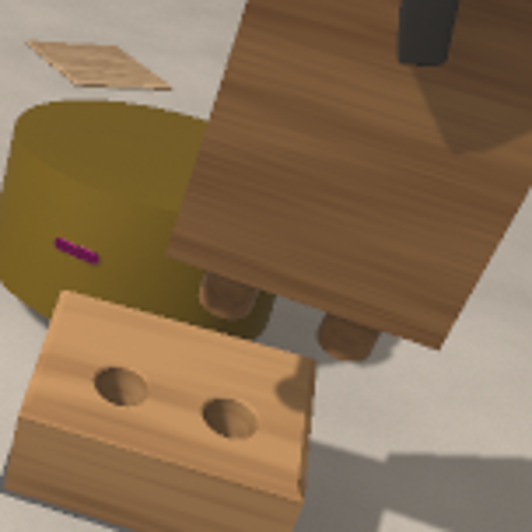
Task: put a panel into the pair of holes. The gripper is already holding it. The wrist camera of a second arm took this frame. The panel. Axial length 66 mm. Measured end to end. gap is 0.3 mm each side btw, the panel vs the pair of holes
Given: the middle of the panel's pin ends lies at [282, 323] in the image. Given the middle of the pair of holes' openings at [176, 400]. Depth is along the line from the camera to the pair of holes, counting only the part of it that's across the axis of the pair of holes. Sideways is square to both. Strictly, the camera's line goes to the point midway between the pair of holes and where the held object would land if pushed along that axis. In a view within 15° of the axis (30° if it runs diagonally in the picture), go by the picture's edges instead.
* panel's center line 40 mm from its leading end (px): [380, 94]
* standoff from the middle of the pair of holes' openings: 20.5 mm
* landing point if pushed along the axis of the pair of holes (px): [246, 421]
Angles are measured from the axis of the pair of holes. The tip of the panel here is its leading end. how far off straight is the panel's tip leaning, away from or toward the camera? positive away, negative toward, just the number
+2°
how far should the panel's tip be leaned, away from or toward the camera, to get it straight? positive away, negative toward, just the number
-2°
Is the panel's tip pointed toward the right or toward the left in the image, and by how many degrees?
Toward the left, 2°
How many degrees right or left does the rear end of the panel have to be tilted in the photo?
2° left.
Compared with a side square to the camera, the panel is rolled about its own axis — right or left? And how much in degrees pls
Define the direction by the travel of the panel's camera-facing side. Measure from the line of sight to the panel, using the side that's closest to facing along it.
right, 5°
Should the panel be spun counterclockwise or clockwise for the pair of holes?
Counterclockwise
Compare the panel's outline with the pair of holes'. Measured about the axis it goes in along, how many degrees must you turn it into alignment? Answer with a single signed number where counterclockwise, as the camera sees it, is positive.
+4 degrees
